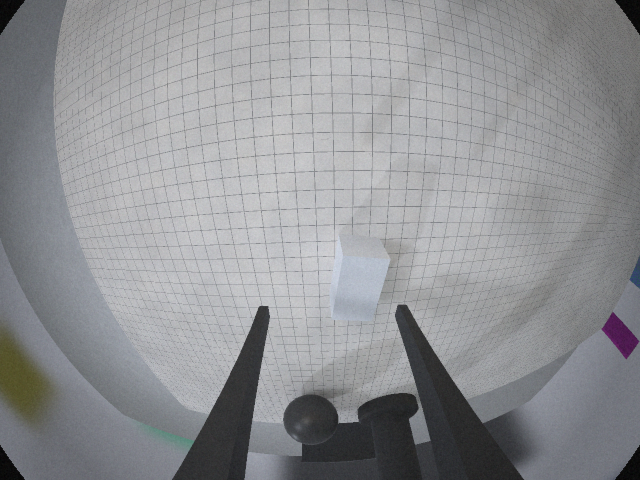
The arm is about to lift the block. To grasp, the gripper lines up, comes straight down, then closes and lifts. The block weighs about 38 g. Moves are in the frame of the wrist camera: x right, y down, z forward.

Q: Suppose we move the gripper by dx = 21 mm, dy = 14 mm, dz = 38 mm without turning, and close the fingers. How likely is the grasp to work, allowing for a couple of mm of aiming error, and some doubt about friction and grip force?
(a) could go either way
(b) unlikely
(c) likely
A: a

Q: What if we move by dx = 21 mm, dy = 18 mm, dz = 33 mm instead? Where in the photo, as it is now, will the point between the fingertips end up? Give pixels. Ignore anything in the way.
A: [359, 321]

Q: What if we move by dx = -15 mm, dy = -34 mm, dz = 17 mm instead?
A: [308, 248]

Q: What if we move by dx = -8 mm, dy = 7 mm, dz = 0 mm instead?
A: [318, 324]

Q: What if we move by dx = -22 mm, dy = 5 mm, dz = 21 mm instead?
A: [297, 310]

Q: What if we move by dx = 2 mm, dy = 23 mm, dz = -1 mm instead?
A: [337, 349]

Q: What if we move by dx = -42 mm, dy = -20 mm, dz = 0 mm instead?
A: [257, 275]

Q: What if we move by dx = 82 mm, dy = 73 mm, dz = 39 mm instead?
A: [425, 373]

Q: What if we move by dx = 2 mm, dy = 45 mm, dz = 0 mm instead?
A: [335, 379]
